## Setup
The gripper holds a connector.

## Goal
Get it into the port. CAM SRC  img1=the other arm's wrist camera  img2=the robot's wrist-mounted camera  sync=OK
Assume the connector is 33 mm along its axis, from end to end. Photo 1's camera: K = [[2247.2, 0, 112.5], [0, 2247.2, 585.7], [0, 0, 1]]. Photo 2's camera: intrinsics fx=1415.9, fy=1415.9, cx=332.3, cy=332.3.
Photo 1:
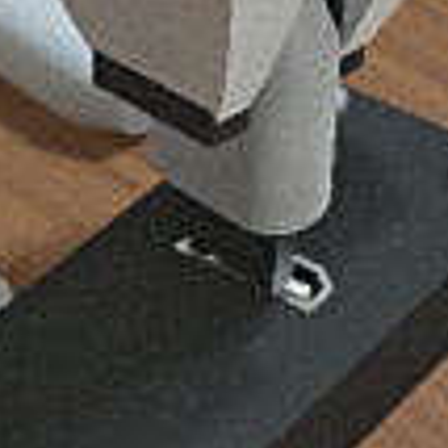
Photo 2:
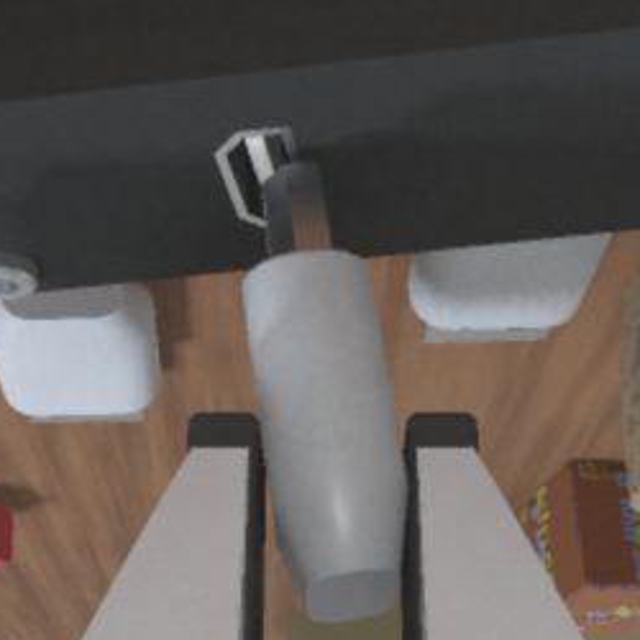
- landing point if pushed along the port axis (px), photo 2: [290, 191]
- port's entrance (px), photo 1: [259, 263]
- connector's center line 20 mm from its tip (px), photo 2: [326, 430]

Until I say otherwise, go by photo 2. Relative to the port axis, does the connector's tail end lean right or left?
right

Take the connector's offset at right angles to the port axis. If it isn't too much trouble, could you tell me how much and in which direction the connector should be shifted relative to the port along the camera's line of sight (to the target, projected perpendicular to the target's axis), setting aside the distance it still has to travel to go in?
1.6 mm toward the camera

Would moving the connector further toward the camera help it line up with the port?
Yes
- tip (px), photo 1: [235, 250]
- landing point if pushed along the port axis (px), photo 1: [234, 264]

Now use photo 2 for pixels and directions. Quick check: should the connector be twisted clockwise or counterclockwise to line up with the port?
counterclockwise
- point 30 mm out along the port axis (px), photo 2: [279, 536]
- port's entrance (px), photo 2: [265, 182]
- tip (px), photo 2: [290, 208]
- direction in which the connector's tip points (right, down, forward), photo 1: [0.02, 0.62, 0.78]
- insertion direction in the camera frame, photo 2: [-0.05, -0.91, 0.41]
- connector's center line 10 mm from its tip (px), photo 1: [237, 171]

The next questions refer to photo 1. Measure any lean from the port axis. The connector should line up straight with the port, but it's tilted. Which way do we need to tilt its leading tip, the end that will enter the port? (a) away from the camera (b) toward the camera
b

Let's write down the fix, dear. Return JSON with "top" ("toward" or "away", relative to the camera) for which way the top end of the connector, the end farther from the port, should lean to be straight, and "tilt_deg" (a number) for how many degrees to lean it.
{"top": "away", "tilt_deg": 6}

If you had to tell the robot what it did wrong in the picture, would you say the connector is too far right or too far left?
I'd say it's too far left.

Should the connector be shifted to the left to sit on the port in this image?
No
